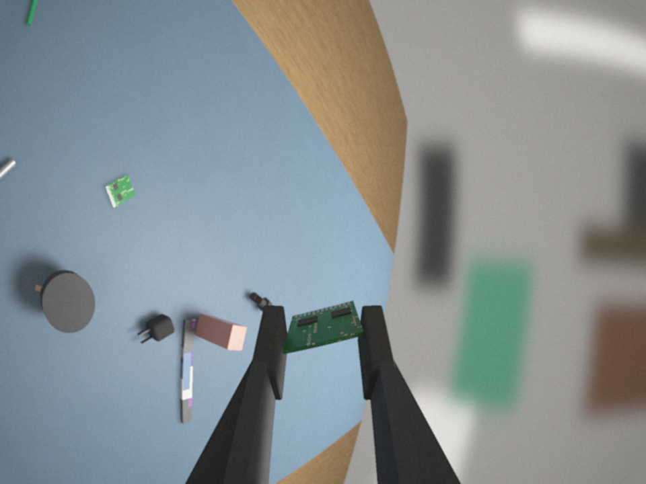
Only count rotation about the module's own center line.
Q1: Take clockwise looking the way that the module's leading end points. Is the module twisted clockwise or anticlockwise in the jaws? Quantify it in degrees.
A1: 15 degrees anticlockwise
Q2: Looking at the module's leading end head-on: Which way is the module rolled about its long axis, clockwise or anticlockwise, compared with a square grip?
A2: Clockwise
